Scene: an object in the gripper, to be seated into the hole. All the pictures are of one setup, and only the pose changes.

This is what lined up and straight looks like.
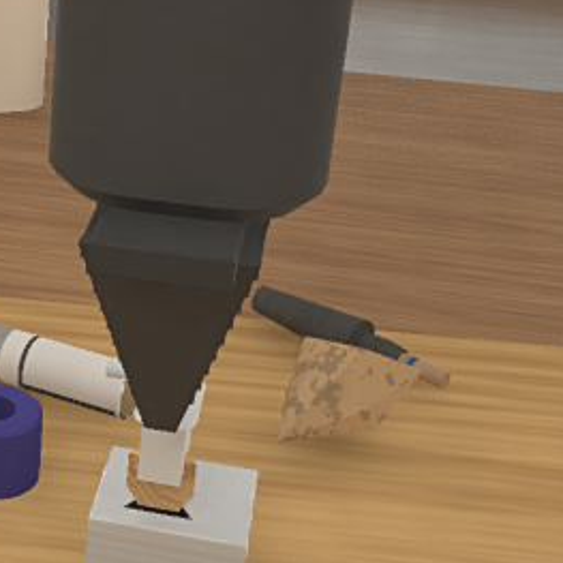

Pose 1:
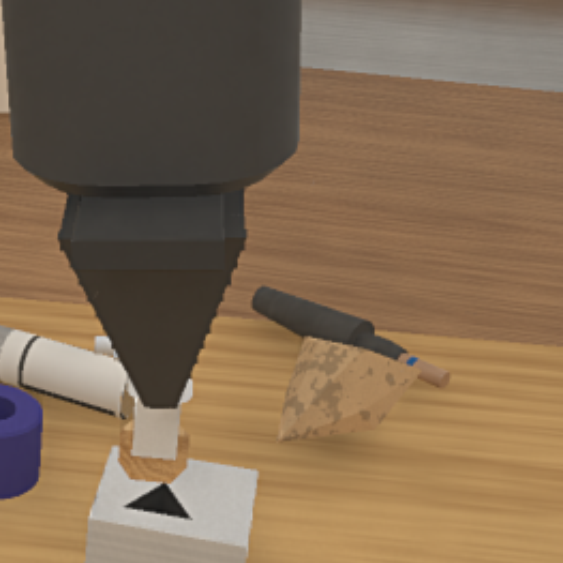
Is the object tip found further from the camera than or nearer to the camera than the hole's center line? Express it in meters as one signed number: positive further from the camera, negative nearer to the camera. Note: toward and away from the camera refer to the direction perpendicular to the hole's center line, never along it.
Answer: -0.0022
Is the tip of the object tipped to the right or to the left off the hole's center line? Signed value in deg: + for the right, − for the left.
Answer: 0.1
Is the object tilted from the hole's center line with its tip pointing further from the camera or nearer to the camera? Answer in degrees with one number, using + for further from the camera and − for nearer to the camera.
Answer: 2.1
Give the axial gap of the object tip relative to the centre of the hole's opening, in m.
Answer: 0.0078 m
